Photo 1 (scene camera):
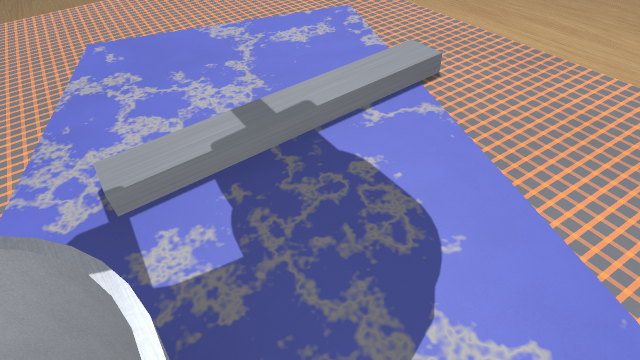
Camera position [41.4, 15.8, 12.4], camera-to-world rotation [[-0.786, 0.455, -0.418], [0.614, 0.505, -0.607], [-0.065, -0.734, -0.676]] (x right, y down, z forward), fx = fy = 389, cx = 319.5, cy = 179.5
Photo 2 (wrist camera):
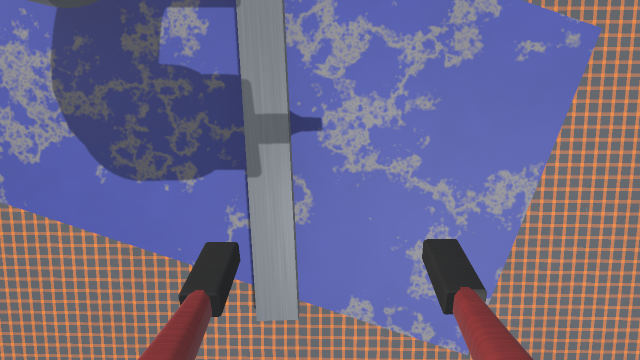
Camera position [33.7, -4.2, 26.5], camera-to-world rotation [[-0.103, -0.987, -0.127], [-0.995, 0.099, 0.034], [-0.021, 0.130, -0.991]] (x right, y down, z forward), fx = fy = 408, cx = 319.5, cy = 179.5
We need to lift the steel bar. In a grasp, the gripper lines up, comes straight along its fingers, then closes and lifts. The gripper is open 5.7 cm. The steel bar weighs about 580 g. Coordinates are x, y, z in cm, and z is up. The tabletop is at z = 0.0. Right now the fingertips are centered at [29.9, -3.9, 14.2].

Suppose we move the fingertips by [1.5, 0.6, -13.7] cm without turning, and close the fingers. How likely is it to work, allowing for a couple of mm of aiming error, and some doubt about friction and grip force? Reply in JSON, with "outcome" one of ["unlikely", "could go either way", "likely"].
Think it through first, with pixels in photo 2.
Open fingertips: [272, 165] and [361, 163]
Their height above the table: 0.5 cm
Way in: a finger hits the steel bar at [269, 175].
Answer: {"outcome": "unlikely"}
